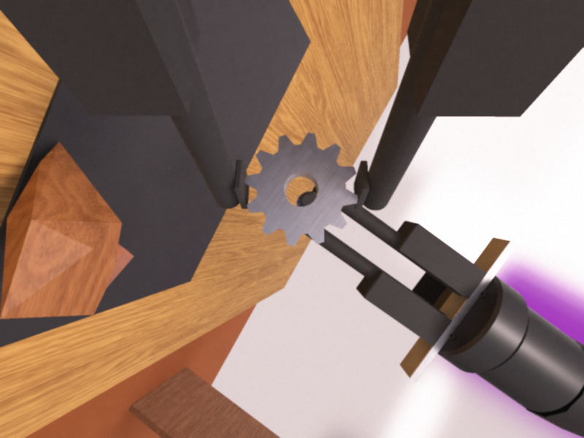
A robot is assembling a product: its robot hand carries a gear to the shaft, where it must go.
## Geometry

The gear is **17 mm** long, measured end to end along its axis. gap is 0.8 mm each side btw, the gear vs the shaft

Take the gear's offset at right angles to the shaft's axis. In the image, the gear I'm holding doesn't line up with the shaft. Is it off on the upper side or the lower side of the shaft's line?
upper
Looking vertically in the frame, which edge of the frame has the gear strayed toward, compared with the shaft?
The top edge
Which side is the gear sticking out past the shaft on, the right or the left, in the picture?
left
